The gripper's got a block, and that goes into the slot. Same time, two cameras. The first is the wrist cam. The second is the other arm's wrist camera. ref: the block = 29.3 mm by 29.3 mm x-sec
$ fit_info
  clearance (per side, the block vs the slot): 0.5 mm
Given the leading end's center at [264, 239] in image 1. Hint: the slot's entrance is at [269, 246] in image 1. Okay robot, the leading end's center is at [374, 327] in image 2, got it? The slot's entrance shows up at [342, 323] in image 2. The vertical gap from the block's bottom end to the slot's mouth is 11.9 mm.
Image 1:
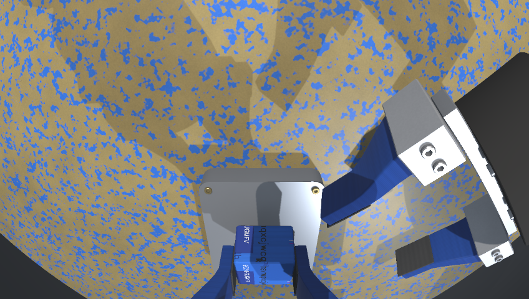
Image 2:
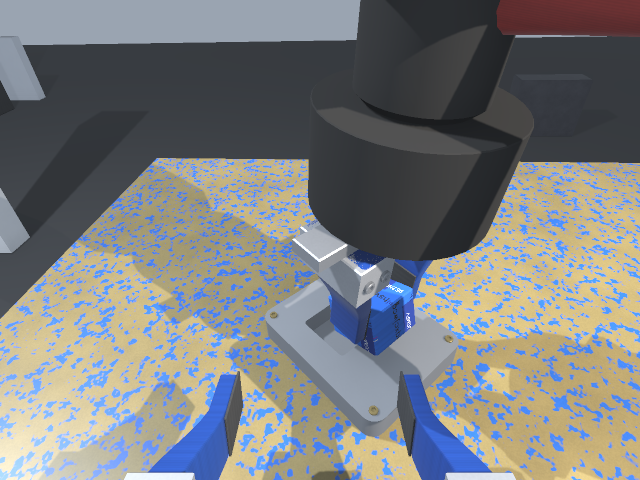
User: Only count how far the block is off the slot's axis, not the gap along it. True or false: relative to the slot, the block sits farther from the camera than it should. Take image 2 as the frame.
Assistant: False

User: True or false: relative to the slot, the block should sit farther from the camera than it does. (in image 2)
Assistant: True

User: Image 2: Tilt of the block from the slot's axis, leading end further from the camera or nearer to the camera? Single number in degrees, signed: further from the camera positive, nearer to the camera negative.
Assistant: -9

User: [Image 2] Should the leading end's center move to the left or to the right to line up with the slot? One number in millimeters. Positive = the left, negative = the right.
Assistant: 16.7

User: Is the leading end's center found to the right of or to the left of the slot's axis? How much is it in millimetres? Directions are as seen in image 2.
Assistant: 16.7 mm right

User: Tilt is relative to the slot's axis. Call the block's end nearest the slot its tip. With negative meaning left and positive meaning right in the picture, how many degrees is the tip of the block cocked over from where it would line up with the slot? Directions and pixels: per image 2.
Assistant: 10°

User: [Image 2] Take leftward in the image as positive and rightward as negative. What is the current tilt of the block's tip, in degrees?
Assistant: -10°

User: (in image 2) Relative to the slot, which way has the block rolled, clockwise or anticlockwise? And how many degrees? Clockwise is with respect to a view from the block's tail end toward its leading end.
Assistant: 0 degrees

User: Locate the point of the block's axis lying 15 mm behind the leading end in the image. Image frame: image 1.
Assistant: [264, 263]

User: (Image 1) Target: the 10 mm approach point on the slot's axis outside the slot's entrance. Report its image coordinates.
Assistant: [269, 258]

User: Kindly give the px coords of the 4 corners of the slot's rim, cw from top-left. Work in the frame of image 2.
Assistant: [303, 322], [343, 295], [382, 325], [342, 356]

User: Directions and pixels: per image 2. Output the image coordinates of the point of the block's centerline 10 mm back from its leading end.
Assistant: [372, 311]

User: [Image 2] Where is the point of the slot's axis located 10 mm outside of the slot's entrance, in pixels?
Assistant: [342, 311]

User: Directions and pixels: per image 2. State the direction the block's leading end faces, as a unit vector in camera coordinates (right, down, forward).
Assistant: [0.18, 0.88, 0.44]

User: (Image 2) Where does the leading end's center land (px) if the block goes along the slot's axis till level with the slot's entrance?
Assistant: [373, 342]

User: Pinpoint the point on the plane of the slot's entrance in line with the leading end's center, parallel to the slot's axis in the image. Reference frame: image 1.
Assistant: [264, 224]

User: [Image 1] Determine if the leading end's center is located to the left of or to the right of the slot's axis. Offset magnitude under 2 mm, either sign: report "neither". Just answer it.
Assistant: left

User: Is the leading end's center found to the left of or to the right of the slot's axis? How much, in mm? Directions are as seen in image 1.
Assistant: 2.7 mm left
